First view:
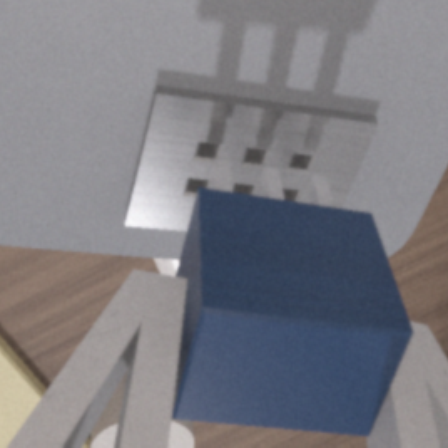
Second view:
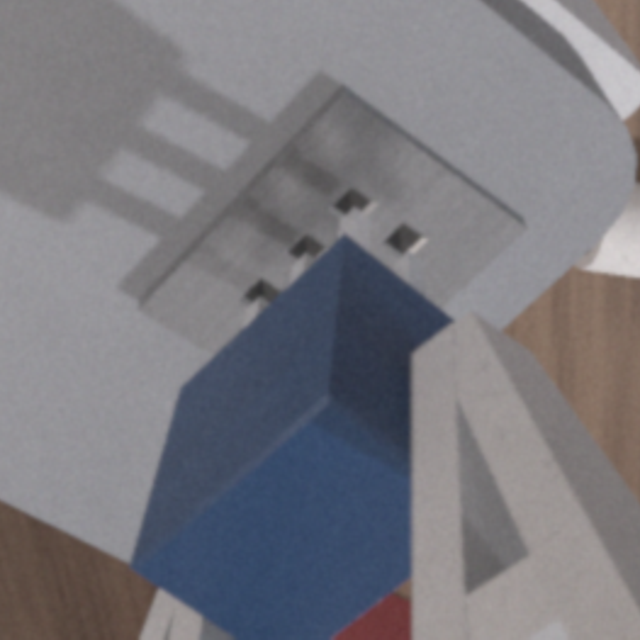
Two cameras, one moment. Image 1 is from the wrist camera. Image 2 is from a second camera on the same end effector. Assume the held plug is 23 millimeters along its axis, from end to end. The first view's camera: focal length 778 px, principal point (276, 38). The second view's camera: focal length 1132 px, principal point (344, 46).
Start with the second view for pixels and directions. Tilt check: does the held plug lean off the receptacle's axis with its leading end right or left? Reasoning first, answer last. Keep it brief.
Leading end at (334, 286)
20 mm back along its center line: (310, 499)
If it were straight, that would be at (366, 513)
The difference has a component of 53.0 px left
At about 18.25 px/mm, that's 53.0 / 18.25 = 2.9 mm
Its rear end leans asin(2.9 / 20) = 8° that way, so its leading end points right
So: Right

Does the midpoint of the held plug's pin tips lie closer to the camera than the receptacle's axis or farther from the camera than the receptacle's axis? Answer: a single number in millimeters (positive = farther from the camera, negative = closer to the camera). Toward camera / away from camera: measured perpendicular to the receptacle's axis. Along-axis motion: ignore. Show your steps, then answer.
The second view: leading end at (334, 286), receptacle at (332, 269)
The first view: leading end at (263, 194), receptacle at (249, 175)
Let g be the gap along the axis, d the offset away from the second view's camera, and s the offset to the right in the second view
s ≈ 0.0 mm
In the second view it looks 1.2 mm out along the axis: 0.61 g + 0.8 d = 1.2
In the first view it looks 1.1 mm across the axis (right is positive): -0.89 d + 0.46 s = 1.1
Solving: g = 3.6 mm, d = -1.2 mm
So: -1.2

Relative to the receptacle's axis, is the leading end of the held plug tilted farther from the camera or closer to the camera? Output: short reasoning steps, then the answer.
Leading end at (334, 286)
20 mm back along its center line: (310, 499)
If it were straight, that would be at (366, 513)
The difference has a component of 18.2 px closer to the camera
At about 13.08 px/mm, that's 18.2 / 13.08 = 1.4 mm
Its rear end leans asin(1.4 / 20) = 4° that way, so its leading end points farther from the camera
So: Farther

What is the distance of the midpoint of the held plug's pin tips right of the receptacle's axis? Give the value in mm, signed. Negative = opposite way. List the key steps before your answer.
Leading end at (334, 286), receptacle at (332, 269)
Gap along the axis ≈ 3.7 mm
Pushed straight in, it lands at (330, 255)
Its miss has a component of 0.6 px left
Scale that way ≈ 13.51 px/mm
Offset = 0.6 / 13.51 = 0.0 mm
So: 0.0
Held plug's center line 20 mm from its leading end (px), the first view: (286, 345)
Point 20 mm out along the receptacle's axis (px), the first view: (272, 339)
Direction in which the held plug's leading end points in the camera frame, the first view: [-0.11, -0.41, 0.90]
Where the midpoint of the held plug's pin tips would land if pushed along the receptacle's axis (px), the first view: (259, 169)
